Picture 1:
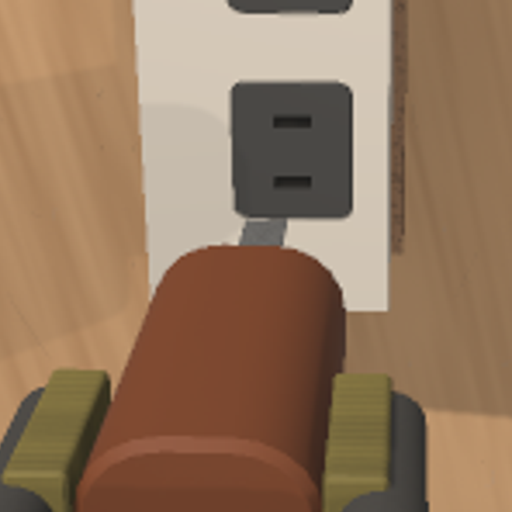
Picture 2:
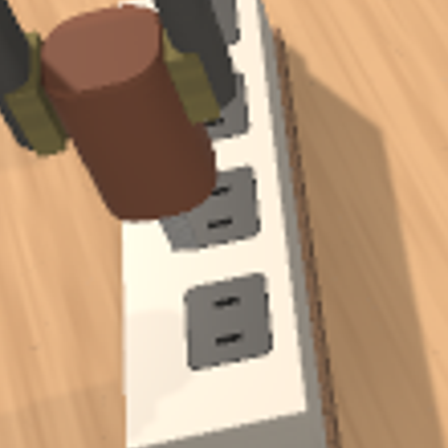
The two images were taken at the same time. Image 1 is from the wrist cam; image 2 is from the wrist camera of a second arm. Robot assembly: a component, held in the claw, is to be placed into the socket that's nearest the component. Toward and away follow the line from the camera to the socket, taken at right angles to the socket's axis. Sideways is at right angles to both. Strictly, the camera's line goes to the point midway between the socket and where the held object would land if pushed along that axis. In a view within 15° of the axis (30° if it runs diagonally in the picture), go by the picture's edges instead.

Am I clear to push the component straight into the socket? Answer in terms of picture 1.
Yes. It's lined up and straight, so slide it straight in.

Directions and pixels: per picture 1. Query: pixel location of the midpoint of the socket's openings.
[292, 152]

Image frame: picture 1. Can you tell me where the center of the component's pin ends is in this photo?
[267, 259]

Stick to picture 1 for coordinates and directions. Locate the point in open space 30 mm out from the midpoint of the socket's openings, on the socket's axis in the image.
[273, 231]

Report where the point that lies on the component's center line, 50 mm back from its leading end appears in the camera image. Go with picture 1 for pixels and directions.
[212, 490]

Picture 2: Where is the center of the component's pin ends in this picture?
[185, 228]

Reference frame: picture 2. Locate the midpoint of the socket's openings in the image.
[227, 320]

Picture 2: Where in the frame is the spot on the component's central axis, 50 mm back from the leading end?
[115, 78]

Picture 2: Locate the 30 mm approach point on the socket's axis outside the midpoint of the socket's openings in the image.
[195, 250]

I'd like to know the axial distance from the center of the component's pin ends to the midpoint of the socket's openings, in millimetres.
38.5 mm

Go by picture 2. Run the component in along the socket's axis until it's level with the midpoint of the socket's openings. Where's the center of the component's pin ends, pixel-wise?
[227, 320]

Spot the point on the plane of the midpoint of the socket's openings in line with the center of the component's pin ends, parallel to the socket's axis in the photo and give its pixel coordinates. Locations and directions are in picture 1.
[292, 152]
